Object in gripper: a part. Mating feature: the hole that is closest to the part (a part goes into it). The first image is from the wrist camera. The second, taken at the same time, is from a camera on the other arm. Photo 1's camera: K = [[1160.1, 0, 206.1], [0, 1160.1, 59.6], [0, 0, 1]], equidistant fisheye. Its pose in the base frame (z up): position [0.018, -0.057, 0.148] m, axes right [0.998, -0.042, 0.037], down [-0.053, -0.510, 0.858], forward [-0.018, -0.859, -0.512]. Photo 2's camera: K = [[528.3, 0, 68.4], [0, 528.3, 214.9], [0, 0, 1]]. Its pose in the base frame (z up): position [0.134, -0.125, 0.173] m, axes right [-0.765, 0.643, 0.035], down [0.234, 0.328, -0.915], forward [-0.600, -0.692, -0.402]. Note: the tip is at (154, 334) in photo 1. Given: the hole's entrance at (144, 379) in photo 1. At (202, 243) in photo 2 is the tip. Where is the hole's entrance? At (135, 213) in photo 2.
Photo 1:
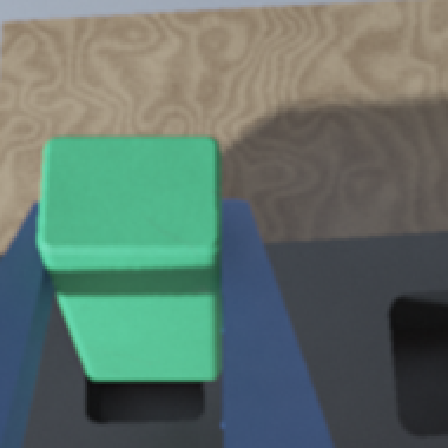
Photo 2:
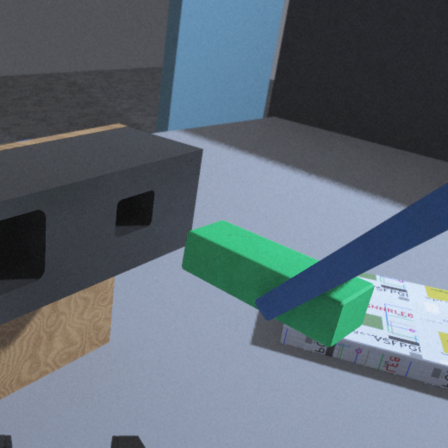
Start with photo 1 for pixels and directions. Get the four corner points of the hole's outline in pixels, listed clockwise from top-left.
(84, 339), (202, 334), (205, 420), (84, 424)
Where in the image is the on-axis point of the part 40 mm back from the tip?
(134, 219)
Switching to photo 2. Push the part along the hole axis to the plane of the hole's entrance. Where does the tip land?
(127, 210)
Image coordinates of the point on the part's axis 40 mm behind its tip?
(325, 302)
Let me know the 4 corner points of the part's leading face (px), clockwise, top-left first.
(187, 232), (222, 220), (215, 254), (181, 267)
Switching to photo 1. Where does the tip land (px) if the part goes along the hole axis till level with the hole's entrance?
(171, 392)
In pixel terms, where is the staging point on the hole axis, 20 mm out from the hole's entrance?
(131, 344)
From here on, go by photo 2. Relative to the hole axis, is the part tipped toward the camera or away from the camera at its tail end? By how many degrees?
toward, 1°
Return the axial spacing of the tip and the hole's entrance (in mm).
32.4 mm
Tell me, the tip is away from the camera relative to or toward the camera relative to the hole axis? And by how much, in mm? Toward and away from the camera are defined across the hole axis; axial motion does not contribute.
toward, 5.0 mm
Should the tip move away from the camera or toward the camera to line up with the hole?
away
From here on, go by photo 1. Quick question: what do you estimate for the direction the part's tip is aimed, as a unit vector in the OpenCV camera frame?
[0.01, 0.52, 0.86]
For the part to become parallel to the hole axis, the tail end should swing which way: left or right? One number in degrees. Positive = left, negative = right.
2
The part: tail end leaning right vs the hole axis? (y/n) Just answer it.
yes
